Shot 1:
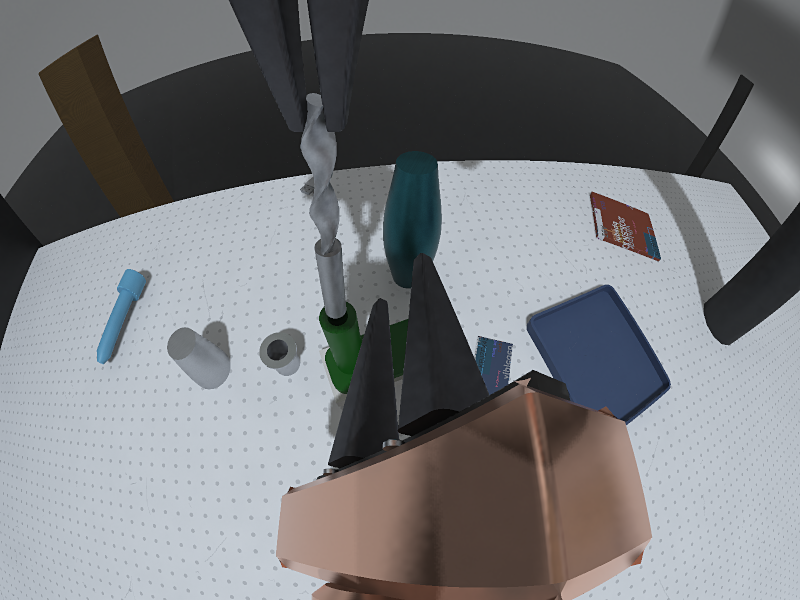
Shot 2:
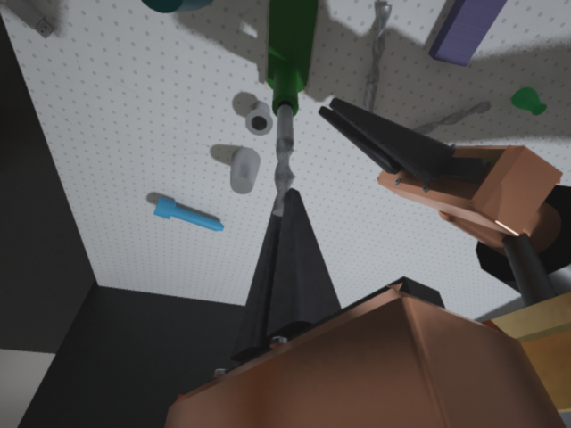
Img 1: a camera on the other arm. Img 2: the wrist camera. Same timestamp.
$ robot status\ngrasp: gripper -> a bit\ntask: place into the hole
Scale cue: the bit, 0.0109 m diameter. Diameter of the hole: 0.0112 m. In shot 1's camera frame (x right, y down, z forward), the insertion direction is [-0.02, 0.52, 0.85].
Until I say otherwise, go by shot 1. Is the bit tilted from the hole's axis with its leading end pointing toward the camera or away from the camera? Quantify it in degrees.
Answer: 0°
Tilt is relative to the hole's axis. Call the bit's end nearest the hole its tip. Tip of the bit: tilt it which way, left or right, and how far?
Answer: 4° to the right
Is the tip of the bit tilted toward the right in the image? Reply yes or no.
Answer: no
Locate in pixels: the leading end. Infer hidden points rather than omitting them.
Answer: (335, 310)
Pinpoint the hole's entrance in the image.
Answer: (337, 316)
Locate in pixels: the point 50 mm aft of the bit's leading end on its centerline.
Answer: (327, 244)
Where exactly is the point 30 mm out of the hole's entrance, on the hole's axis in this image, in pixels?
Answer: (328, 284)
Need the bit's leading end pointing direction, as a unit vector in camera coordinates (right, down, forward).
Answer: [-0.09, 0.55, 0.83]
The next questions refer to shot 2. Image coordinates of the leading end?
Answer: (285, 111)
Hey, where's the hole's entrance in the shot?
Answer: (285, 107)
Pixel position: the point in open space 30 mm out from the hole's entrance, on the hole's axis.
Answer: (285, 128)
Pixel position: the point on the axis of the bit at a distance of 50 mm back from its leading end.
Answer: (284, 145)
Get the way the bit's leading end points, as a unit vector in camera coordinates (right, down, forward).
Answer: [0.00, -0.68, 0.73]
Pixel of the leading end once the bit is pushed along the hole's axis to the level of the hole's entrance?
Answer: (285, 107)
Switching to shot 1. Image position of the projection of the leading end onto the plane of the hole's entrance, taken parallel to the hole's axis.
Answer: (337, 316)
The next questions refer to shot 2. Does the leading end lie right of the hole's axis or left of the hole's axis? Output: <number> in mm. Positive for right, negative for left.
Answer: -0.1
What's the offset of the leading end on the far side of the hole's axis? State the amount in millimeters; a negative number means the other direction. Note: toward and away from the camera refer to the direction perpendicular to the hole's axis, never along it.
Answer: 0.0
